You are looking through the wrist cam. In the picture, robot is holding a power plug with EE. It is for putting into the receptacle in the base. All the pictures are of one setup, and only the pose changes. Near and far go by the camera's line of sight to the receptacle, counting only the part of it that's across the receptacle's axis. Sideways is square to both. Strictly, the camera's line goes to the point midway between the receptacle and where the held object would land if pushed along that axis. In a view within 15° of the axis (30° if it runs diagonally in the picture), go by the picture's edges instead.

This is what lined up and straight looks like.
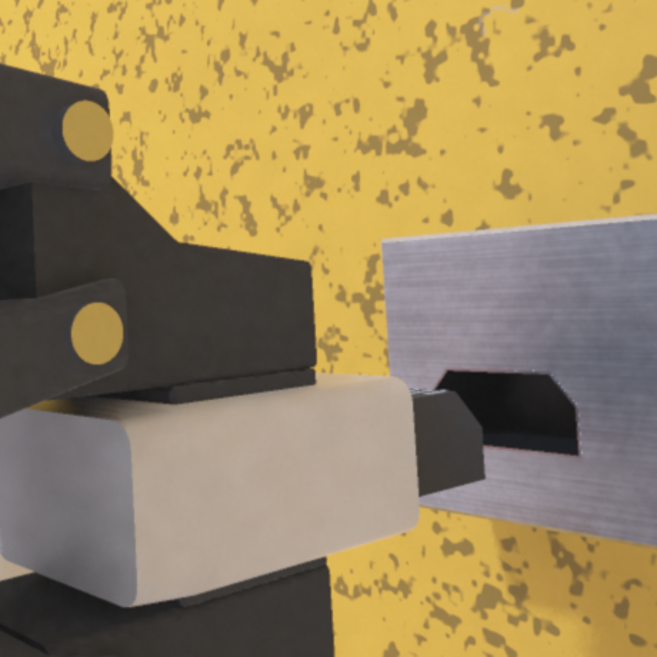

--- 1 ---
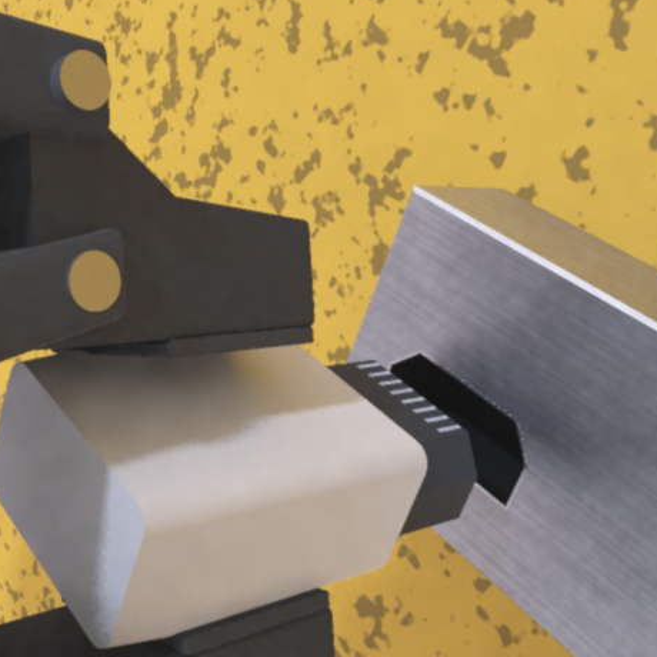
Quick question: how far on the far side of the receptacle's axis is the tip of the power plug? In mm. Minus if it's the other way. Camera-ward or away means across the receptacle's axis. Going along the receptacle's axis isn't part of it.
0

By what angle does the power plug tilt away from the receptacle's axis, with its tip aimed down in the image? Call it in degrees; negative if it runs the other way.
0

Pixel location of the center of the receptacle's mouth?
(451, 418)

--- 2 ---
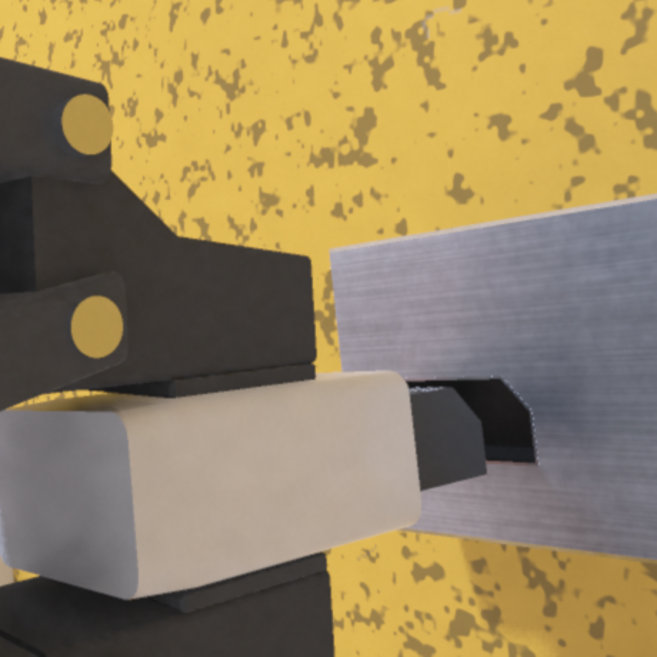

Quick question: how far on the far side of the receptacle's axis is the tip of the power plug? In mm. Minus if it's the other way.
0

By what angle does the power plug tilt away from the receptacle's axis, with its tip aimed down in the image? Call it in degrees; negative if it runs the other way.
0

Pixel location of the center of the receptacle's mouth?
(452, 419)

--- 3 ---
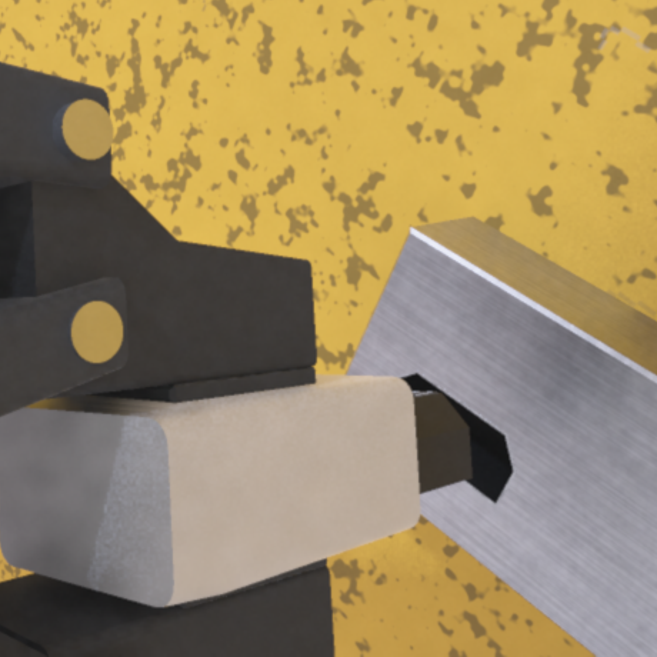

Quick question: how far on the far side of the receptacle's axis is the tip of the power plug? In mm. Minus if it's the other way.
-9

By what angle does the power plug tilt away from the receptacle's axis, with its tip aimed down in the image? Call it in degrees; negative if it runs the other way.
7

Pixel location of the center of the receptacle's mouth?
(446, 429)

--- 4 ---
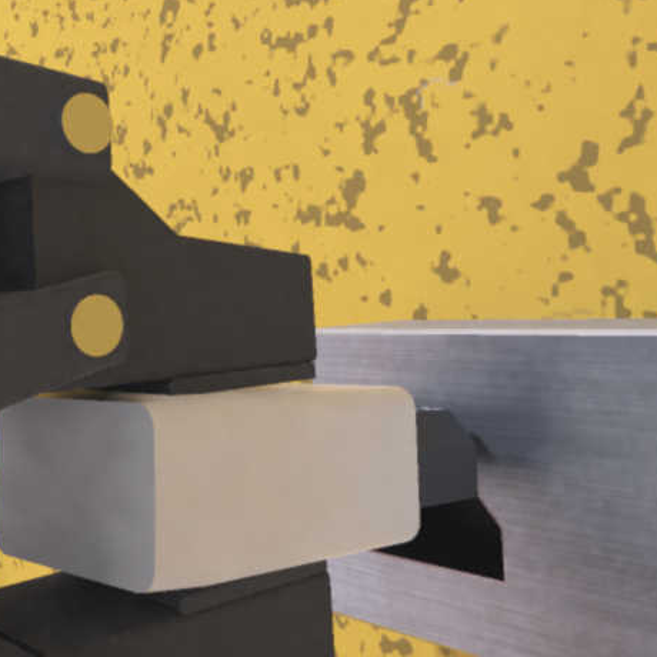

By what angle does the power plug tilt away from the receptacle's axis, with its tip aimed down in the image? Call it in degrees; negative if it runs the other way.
3

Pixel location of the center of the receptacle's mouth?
(424, 523)

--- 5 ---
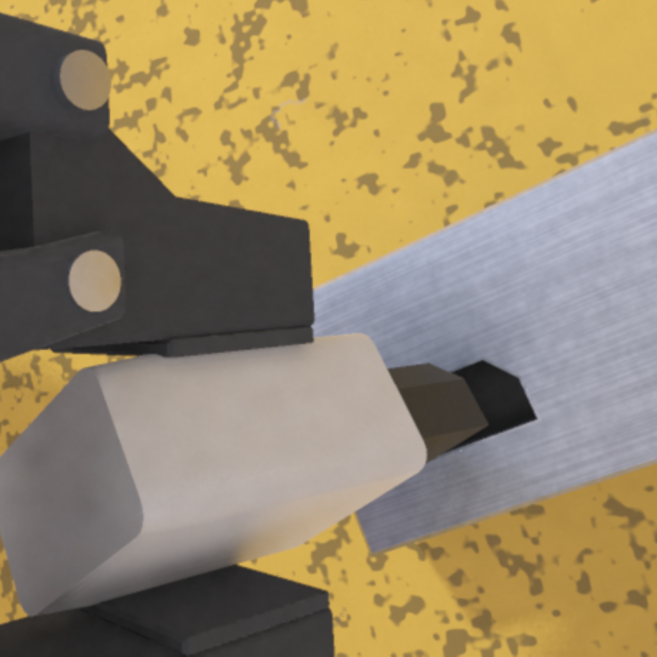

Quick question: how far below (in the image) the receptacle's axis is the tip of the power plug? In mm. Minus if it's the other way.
0

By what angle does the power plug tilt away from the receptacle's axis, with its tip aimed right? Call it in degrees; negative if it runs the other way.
24

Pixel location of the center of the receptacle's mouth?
(446, 413)

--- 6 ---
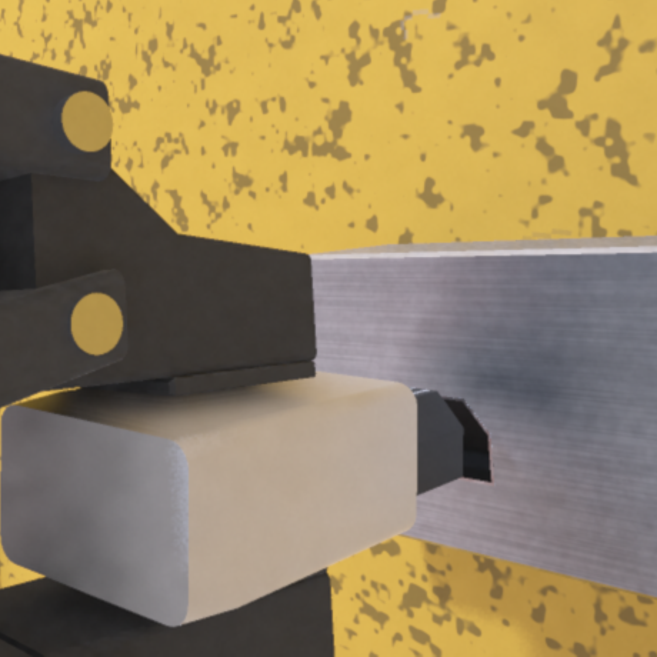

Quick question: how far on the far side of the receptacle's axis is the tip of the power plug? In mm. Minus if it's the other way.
-4

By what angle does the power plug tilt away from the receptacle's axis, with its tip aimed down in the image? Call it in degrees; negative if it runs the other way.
0

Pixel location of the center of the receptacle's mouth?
(415, 432)

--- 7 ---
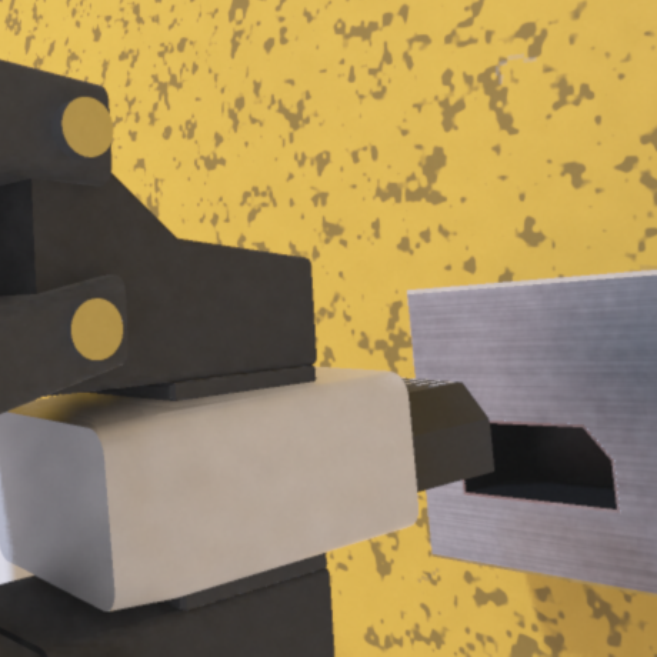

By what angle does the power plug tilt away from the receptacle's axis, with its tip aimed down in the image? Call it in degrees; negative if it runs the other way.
-1

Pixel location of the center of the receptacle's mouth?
(532, 462)
